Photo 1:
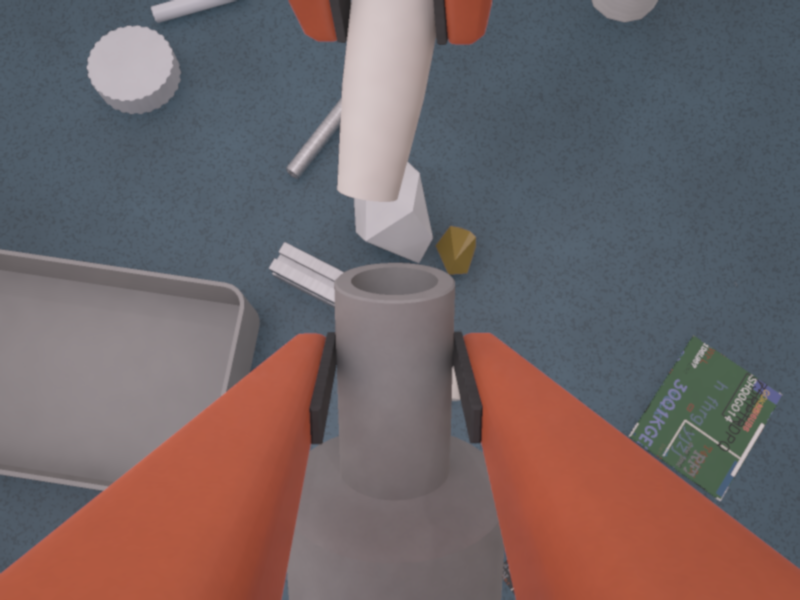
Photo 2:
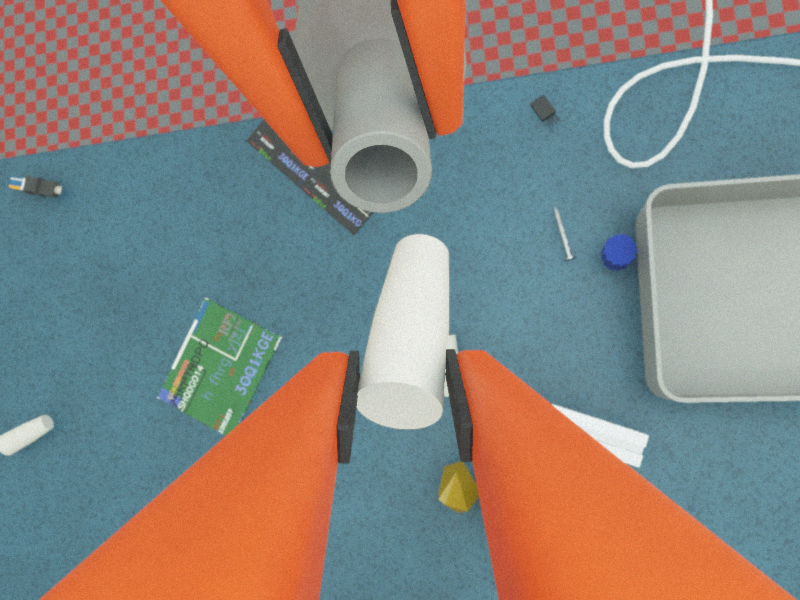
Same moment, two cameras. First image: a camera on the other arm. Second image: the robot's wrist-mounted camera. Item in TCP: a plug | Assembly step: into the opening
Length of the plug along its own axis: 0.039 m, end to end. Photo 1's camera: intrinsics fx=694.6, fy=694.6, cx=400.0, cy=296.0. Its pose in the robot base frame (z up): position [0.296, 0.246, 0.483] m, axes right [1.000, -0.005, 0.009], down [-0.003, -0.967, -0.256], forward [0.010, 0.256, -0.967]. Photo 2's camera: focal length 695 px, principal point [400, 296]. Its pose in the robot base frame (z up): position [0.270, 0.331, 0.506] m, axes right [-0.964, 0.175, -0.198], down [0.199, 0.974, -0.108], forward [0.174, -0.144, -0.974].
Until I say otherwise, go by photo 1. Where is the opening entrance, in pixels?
[394, 280]

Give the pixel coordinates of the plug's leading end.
[367, 193]

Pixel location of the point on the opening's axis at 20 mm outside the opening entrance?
[394, 171]

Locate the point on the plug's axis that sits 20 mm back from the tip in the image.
[383, 88]

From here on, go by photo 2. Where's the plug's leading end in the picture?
[421, 253]

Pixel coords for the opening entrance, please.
[381, 175]

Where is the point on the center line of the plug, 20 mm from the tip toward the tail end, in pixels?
[410, 324]

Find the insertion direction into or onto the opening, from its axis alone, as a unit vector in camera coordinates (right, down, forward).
[-0.03, -0.74, 0.67]

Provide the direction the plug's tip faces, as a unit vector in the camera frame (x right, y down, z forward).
[0.13, -0.76, 0.64]

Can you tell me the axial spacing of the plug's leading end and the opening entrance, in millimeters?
13.5

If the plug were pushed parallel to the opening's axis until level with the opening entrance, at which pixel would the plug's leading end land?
[418, 213]

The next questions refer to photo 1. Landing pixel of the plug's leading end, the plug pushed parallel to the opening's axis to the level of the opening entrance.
[368, 259]

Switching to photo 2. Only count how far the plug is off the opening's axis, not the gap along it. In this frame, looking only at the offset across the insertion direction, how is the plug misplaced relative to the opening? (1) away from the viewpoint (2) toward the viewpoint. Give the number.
1

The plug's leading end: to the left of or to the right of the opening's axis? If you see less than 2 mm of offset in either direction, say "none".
Right

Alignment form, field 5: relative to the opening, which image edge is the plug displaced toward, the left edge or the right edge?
Right edge

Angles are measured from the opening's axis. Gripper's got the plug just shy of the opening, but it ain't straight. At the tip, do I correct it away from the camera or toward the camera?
Away

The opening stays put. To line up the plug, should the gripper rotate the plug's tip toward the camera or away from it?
Rotate the tip 1.8° away from the camera.

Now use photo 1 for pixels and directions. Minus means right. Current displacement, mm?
5.0 mm

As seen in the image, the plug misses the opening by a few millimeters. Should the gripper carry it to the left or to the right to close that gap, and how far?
To the right, 5.0 mm
